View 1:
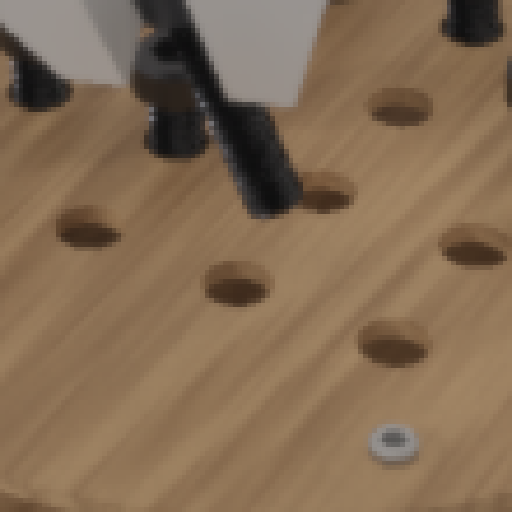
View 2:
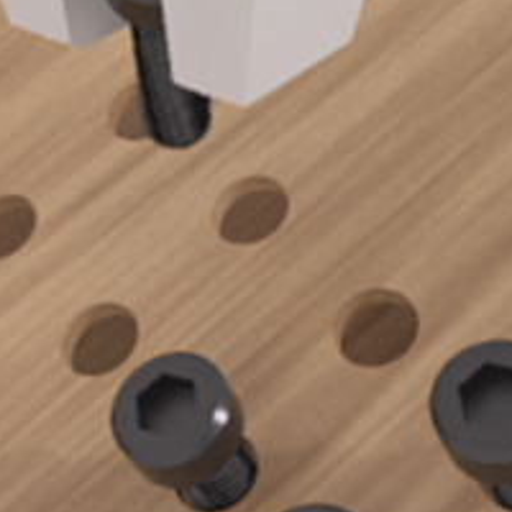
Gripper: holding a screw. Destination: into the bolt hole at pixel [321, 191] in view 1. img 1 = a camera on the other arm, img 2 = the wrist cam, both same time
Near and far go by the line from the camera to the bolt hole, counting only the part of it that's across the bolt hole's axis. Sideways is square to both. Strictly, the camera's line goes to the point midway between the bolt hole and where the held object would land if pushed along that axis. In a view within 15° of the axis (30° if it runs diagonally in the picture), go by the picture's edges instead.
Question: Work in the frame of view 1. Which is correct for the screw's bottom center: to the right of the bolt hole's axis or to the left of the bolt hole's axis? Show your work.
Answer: Bottom at (275, 202), bolt hole at (321, 191)
Gap along the axis ≈ 10.8 mm
Pushed straight in, it lands at (276, 292)
Its miss has a component of 45.6 px left
Scale that way ≈ 10.23 px/mm
Offset = 45.6 / 10.23 = 4.5 mm
Answer: left
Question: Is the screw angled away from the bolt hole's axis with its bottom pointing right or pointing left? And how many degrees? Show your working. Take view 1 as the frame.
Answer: Bottom at (275, 202)
10 mm back along its center line: (238, 116)
If it were straight, that would be at (275, 115)
The difference has a component of 37.1 px left
At about 10.74 px/mm, that's 37.1 / 10.74 = 3.5 mm
Its upper end leans asin(3.5 / 10) = 20° that way, so its bottom points right
Answer: 20 deg right
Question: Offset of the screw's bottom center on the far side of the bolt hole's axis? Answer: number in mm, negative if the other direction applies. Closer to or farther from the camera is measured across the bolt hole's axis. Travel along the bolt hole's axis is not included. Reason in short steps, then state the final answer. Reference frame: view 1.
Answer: View 1: bottom at (275, 202), bolt hole at (321, 191)
View 2: bottom at (176, 119), bolt hole at (99, 338)
Let g be the gap along the axis, d the offset away from view 1's camera, and s the offset to the right in view 1
s ≈ -4.5 mm
In view 1 it looks -1.1 mm out along the axis: 0.8 g + 0.6 d + 0.01 s = -1.1
In view 2 it looks 10.3 mm out along the axis: 0.6 g - 0.43 d + 0.67 s = 10.3
Solving: g = 10.7 mm, d = -16.0 mm
Answer: -16.0
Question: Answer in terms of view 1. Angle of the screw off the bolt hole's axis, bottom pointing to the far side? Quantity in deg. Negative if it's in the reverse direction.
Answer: -3
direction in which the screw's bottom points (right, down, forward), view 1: [0.39, 0.86, 0.33]
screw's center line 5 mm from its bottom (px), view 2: (174, 92)
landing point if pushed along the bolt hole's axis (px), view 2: (217, 190)
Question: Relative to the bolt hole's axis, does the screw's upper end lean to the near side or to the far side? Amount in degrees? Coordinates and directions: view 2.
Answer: 18 deg to the near side
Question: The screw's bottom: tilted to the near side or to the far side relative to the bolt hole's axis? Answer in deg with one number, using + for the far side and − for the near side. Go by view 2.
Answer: 18
